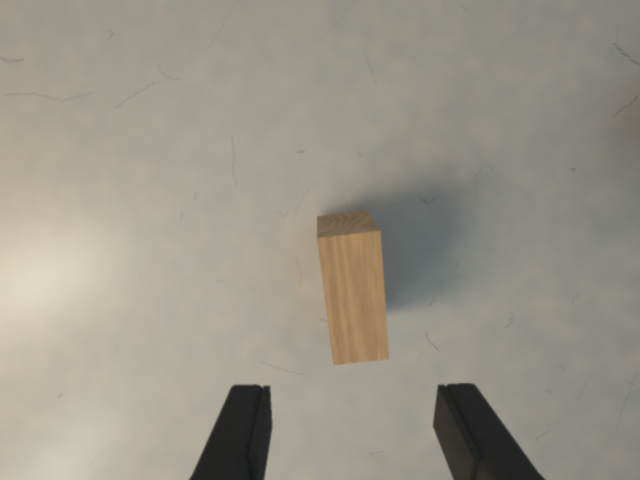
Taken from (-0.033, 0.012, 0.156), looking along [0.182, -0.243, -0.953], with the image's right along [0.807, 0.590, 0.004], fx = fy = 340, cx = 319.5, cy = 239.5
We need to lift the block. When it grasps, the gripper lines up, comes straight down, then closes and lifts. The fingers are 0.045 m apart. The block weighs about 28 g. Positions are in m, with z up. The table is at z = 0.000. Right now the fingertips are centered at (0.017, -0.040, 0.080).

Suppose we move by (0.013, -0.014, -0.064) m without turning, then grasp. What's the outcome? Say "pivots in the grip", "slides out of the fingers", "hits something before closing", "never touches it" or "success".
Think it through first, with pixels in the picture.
Open fingertips: (296, 333) and (391, 333)
Their height above the table: 0.016 m
Way in: clear.
The fingers overlap it by 0.018 m from their tips.
Width at the pads: 0.023 m
Once gripped, the pads press on it head-on.
Weight: about 28 g
Center of mass: (351, 283), 0.026 m horizontally from the middle of where it's gripped
The pads can hold that.
Answer: success
